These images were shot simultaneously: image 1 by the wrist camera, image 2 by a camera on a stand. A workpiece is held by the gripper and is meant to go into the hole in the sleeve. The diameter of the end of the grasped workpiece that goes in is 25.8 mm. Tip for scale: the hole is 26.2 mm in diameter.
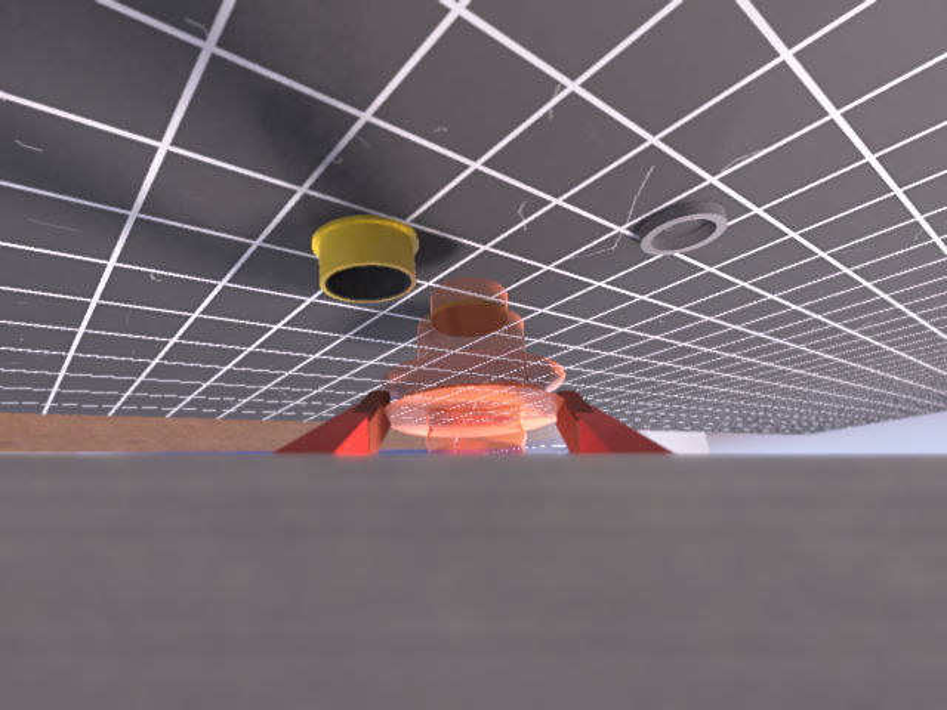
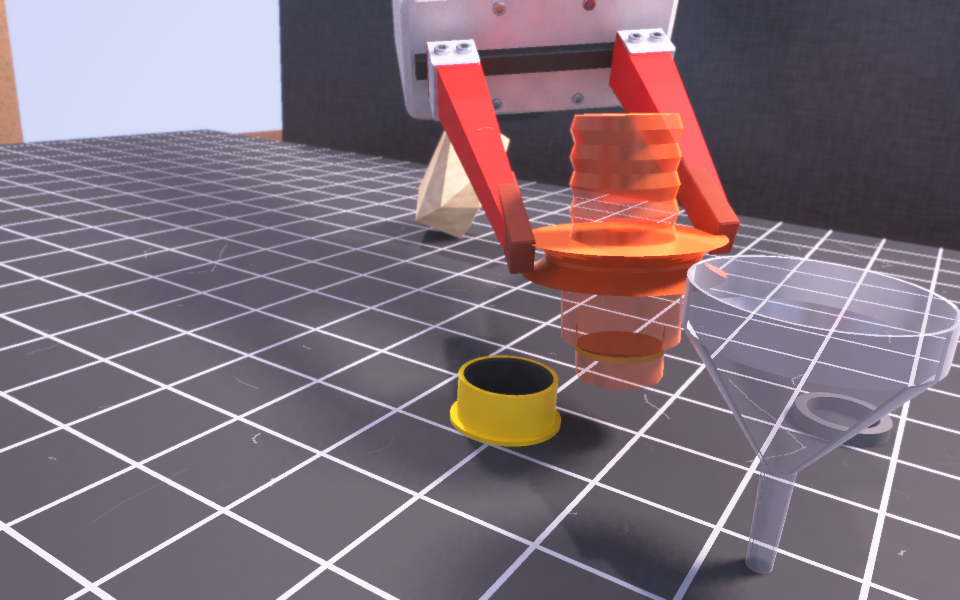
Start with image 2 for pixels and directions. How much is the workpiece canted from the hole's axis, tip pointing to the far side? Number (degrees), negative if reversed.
-3.8
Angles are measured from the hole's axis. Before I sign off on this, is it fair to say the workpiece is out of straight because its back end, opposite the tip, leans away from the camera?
Yes
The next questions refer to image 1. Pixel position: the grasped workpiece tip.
(468, 295)
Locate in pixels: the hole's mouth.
(368, 284)
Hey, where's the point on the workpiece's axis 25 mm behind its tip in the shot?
(472, 364)
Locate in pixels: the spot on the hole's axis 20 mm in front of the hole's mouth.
(372, 343)
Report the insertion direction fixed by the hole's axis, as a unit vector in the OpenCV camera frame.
[-0.11, -0.95, 0.28]
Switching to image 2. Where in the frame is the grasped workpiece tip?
(618, 375)
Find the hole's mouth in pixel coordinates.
(508, 375)
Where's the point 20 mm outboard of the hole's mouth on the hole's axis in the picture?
(513, 313)
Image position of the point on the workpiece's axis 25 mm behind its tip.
(621, 294)
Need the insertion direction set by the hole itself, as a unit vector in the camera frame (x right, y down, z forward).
[-0.06, 0.94, 0.32]
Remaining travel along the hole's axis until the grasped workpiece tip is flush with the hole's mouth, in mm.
4 mm
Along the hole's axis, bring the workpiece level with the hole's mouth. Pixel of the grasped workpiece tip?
(617, 386)
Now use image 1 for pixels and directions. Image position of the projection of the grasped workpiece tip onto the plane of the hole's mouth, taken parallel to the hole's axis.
(467, 285)
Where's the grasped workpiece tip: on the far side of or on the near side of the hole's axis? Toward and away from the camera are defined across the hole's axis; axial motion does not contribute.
Far side
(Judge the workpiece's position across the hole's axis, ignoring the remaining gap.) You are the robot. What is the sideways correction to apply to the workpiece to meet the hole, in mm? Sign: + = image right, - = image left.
-32 mm
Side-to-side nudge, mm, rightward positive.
-32 mm
